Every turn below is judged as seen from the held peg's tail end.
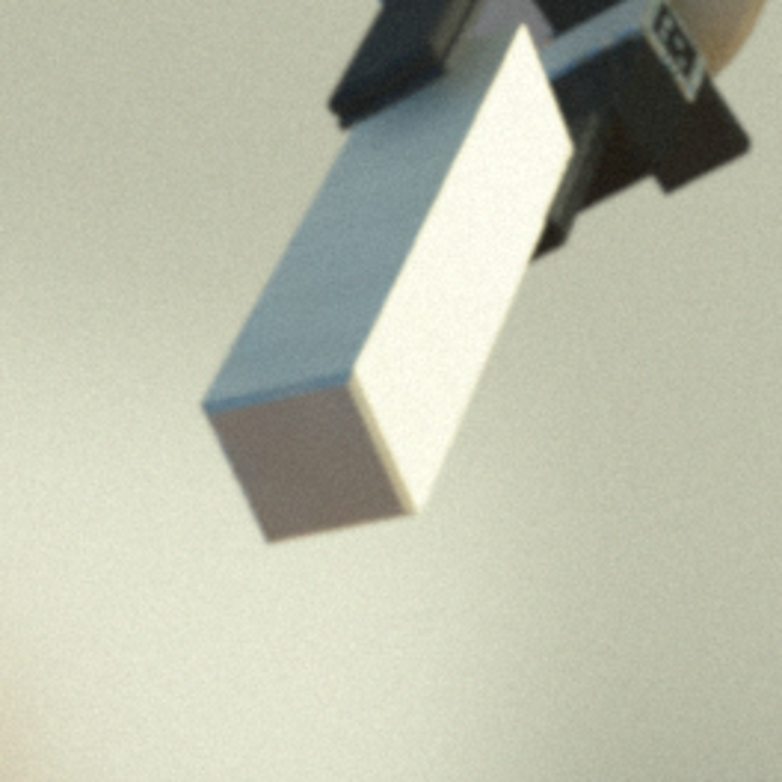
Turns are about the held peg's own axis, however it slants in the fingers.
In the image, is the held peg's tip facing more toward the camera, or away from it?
Toward
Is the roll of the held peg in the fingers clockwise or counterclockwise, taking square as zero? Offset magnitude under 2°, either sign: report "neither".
Counterclockwise
